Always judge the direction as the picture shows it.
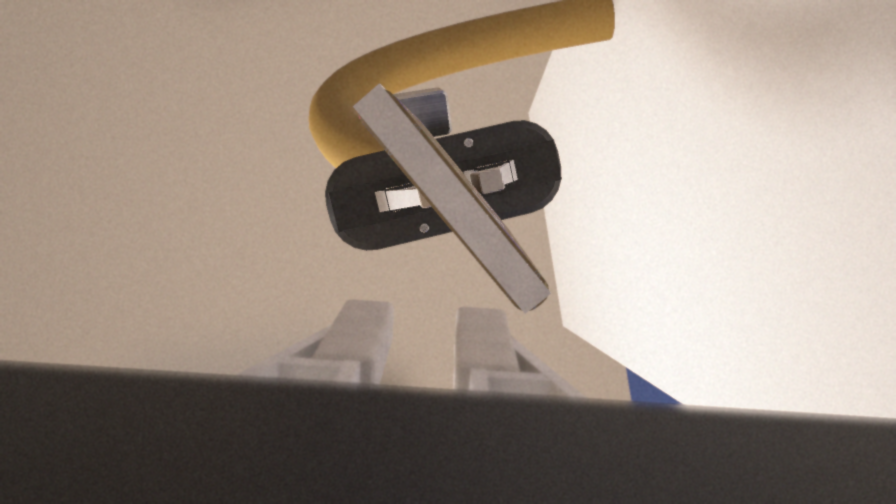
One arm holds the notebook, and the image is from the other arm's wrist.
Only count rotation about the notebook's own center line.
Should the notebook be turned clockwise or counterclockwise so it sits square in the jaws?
clockwise
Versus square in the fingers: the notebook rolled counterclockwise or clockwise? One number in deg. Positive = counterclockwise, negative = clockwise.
27
